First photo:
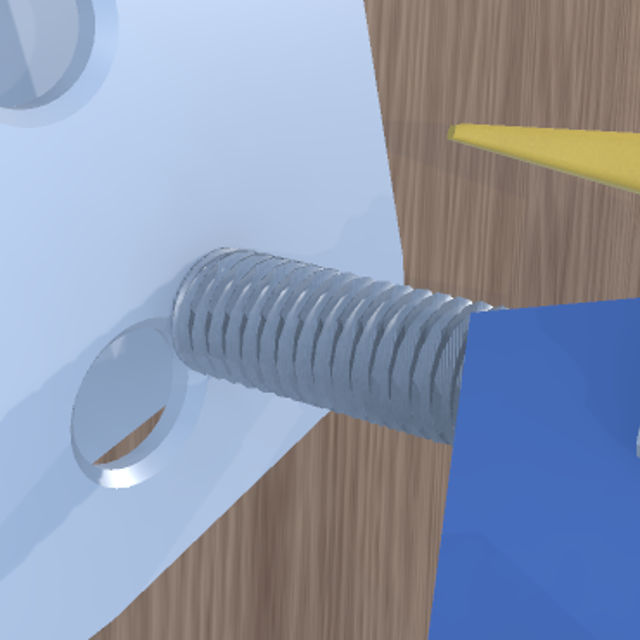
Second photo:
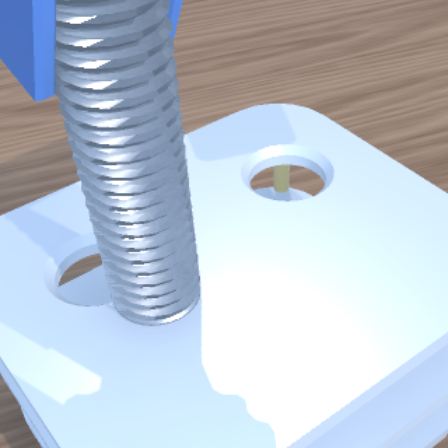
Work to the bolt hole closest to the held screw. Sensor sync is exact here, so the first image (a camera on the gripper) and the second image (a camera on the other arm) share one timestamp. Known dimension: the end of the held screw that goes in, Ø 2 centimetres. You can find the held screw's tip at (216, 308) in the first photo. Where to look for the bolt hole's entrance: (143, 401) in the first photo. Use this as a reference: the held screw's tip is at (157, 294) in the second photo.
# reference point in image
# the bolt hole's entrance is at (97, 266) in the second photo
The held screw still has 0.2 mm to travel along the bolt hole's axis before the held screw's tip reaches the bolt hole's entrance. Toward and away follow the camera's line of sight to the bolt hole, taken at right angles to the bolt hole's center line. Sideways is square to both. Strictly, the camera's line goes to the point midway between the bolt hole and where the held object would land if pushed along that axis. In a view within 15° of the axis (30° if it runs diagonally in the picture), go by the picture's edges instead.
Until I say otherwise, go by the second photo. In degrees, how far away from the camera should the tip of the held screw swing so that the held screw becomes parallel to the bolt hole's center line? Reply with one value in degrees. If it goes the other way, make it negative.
0

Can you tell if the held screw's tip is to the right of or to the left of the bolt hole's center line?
right

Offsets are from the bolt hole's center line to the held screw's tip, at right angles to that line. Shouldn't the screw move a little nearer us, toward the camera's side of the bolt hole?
No

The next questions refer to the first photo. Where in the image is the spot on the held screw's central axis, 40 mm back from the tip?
(433, 364)

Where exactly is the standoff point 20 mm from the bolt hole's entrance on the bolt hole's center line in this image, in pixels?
(250, 435)

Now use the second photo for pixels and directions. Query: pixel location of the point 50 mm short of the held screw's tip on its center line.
(116, 81)

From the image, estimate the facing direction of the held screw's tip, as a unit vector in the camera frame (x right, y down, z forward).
[0.02, 0.65, 0.76]

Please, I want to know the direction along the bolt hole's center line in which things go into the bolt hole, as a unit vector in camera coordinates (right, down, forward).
[0.02, 0.65, 0.76]

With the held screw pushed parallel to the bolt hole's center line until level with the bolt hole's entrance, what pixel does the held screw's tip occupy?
(157, 294)

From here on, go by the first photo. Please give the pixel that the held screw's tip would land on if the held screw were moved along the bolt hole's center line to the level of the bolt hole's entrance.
(215, 307)

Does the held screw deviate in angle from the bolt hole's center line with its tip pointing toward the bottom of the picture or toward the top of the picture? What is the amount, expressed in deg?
0°

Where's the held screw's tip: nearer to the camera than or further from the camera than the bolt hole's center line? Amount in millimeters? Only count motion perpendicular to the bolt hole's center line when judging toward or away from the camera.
further, 7.0 mm

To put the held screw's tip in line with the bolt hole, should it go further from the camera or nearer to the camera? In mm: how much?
nearer, 7.0 mm

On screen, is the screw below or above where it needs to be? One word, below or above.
above
